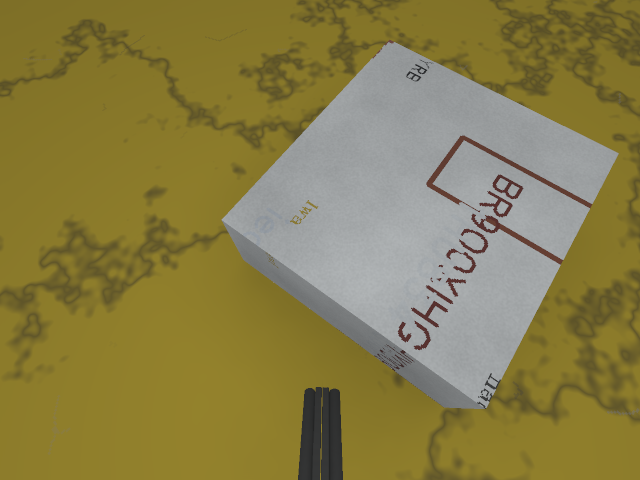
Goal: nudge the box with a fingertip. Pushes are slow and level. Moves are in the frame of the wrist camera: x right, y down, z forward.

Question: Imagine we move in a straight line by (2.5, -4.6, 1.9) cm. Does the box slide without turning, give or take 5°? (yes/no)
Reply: yes

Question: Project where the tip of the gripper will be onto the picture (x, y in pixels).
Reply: (394, 248)

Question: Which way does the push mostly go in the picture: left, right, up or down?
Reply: up

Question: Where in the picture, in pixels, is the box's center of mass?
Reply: (414, 211)

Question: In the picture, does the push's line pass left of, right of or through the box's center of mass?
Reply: Through it
